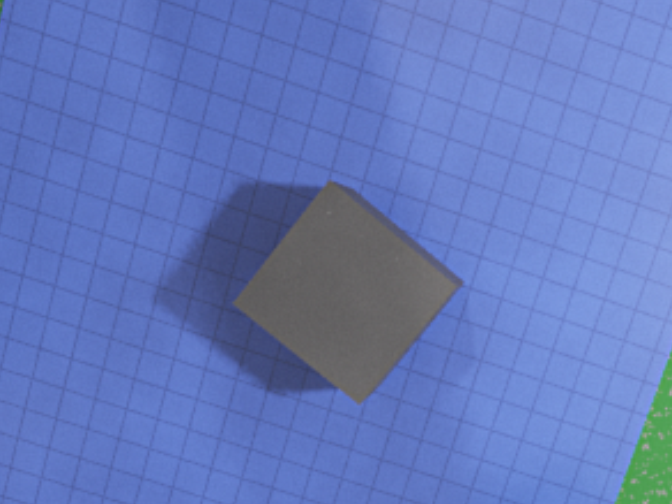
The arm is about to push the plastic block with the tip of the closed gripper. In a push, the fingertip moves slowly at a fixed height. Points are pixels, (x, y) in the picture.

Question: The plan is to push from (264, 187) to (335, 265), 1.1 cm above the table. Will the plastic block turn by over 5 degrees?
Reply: No
